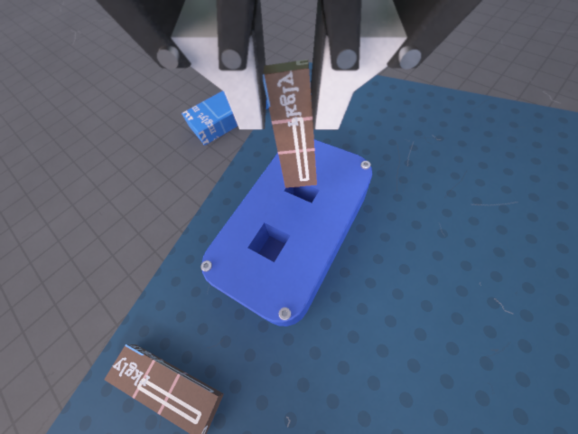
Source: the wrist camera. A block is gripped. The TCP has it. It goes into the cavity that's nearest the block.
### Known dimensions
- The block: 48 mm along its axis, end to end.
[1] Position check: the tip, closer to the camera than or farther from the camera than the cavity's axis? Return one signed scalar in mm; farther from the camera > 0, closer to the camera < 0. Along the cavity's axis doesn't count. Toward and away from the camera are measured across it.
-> -1.4
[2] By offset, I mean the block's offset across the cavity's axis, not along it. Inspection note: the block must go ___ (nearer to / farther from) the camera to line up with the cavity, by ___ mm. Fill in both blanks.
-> Farther from, 1.4 mm
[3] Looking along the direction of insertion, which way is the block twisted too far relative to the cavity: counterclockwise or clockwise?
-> counterclockwise
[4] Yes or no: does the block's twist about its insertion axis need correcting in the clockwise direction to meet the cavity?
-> Yes
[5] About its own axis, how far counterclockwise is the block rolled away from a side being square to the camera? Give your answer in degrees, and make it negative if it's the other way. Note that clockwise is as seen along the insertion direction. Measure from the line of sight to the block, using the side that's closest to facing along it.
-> -5
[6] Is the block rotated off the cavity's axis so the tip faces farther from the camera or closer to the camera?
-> Closer
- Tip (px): (301, 181)
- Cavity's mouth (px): (301, 190)
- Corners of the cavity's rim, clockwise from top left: (292, 178), (319, 190), (311, 203), (283, 190)
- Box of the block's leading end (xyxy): [285, 174, 317, 187]
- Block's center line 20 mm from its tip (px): (295, 143)
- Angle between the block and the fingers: 14°
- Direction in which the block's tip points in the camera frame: [0.14, 0.63, 0.77]
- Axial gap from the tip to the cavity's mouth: 9.8 mm
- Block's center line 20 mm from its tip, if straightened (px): (298, 150)
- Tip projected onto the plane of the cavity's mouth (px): (302, 192)
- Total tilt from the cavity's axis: 12°
